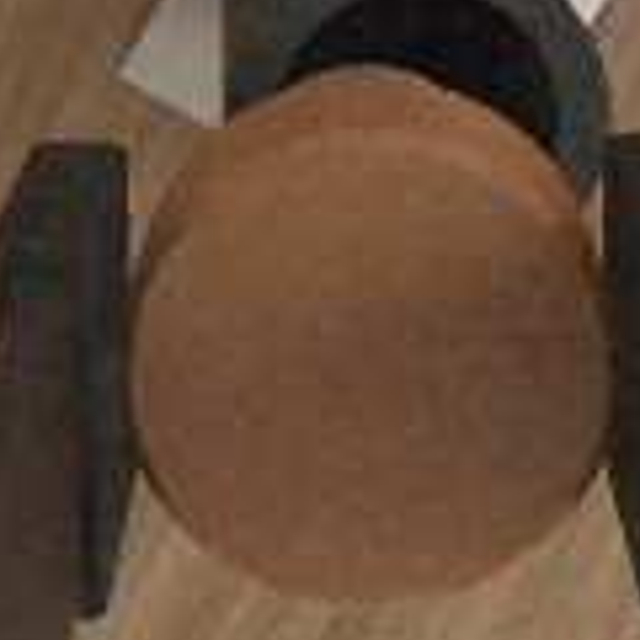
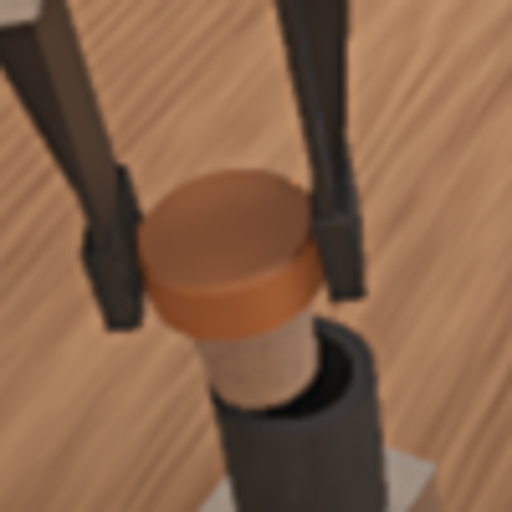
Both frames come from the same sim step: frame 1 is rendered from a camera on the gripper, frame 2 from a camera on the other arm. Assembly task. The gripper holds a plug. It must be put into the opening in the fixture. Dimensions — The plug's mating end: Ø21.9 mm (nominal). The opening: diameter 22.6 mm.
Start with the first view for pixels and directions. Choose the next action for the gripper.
Swing the plug's rear end 4° right, pivoting on its tip. Move the plug 5.2 mm right and 1.8 mm to the near side. Then guide it straight in.
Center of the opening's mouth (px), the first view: (417, 123)
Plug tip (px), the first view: (365, 186)
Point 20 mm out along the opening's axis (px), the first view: (447, 214)
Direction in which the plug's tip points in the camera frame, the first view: [0.02, -0.15, 0.99]
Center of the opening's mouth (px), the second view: (291, 373)
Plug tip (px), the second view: (262, 366)
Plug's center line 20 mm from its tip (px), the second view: (240, 284)
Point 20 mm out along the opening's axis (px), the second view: (279, 293)
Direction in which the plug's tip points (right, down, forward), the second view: [0.15, 0.70, 0.70]
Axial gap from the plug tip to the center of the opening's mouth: 5.5 mm
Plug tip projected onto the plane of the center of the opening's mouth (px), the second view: (266, 387)
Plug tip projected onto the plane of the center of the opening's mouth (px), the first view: (360, 162)
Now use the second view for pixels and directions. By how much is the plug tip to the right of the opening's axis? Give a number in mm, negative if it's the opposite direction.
-4.9
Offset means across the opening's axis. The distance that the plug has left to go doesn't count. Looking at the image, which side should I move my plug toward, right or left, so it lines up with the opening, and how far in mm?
Right, 4.9 mm
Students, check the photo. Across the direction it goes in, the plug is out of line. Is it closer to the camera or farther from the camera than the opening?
Closer
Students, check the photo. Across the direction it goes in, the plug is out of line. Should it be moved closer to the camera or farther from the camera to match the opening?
Farther
